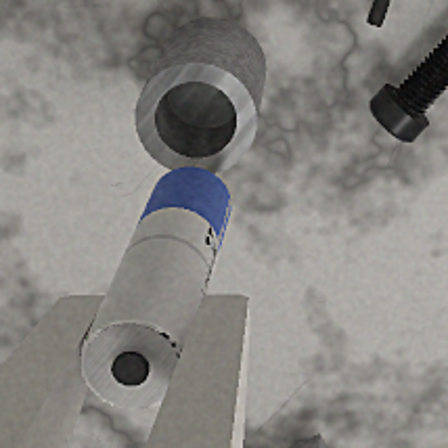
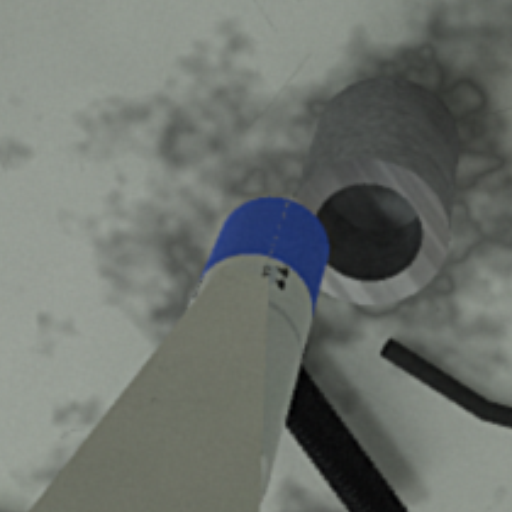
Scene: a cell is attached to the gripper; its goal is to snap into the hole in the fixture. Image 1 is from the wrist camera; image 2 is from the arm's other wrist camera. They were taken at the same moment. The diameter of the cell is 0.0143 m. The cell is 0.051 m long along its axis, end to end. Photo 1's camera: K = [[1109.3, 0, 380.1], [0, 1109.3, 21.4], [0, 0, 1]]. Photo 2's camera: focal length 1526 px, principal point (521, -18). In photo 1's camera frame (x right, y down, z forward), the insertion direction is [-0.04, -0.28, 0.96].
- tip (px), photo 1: (191, 202)
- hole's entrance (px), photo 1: (196, 120)
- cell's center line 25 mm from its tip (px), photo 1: (165, 273)
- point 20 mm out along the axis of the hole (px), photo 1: (181, 164)
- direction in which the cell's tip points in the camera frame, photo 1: [0.00, -0.29, 0.96]
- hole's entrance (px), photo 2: (367, 233)
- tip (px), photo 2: (274, 246)
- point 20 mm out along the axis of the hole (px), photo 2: (351, 309)
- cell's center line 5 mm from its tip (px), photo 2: (268, 263)
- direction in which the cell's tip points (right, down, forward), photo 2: [0.00, -0.29, 0.96]
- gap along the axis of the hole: 10.5 mm
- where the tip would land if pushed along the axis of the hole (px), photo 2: (286, 208)
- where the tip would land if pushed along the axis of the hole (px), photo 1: (198, 177)
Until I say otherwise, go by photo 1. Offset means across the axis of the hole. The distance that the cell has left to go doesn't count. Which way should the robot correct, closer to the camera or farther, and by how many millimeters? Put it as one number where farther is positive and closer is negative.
-11.0 mm
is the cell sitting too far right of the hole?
yes
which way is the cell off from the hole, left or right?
right
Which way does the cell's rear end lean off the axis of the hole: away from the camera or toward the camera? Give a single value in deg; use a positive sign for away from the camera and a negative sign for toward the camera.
1
